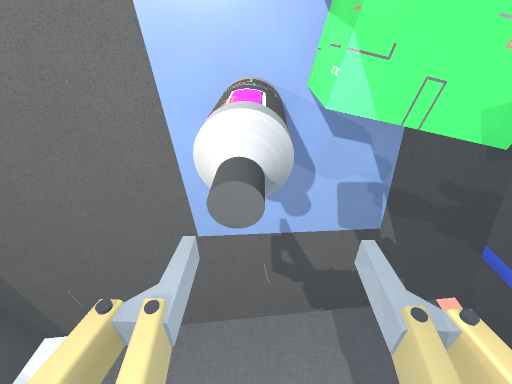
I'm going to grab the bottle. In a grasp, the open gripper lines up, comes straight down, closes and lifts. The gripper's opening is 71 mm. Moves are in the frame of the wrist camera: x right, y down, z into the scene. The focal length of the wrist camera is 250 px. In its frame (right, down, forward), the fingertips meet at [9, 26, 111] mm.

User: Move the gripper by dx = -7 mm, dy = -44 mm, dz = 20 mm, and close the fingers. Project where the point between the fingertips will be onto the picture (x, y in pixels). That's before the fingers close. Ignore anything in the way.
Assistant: [259, 156]

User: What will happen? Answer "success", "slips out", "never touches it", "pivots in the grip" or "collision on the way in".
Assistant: slips out
